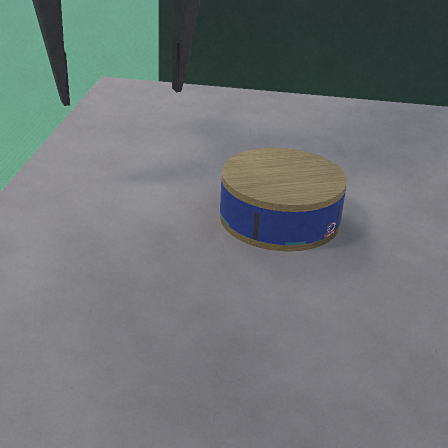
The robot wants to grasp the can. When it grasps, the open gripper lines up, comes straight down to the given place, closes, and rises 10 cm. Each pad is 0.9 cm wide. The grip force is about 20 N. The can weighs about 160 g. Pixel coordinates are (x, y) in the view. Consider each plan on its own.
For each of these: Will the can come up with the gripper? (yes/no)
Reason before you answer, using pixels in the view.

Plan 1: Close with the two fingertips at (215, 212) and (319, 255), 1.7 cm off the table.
Way in: clear.
The fingers overlap it by 1.8 cm from their tips.
They only catch its edge, so the first finger pushes it aside.
Answer: no

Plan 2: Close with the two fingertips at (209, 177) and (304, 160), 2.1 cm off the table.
Way in: clear.
The fingers overlap it by 1.4 cm from their tips.
They meet a corner or a slope.
That's too steep for friction to hold.
Answer: no
